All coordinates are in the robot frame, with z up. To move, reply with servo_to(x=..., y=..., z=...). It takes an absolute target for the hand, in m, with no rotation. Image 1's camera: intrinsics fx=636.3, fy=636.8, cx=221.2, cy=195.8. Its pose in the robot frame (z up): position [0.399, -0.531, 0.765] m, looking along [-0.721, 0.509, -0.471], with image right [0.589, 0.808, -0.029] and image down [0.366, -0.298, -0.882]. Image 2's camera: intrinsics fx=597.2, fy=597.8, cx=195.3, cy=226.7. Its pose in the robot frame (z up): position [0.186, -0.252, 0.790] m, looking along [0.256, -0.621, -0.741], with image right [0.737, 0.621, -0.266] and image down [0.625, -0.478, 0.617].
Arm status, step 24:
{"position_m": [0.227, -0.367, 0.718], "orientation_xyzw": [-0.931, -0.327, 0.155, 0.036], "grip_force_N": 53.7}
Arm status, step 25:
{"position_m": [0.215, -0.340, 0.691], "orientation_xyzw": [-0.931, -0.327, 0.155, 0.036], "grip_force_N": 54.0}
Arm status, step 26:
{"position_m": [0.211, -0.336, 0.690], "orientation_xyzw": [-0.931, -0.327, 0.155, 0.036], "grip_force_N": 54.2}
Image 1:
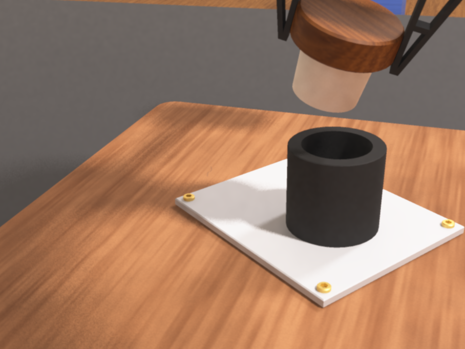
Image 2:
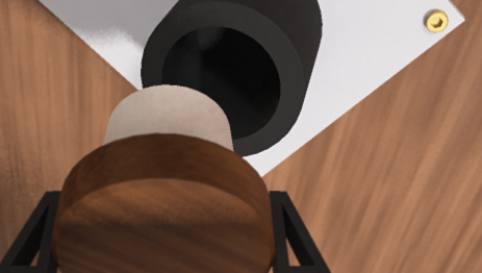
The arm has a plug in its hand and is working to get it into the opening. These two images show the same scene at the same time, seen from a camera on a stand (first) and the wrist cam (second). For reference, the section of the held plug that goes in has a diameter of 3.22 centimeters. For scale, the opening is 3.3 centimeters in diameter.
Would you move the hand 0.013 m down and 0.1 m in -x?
servo_to(x=0.111, y=-0.336, z=0.677)
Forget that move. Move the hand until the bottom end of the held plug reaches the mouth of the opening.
servo_to(x=0.215, y=-0.331, z=0.665)
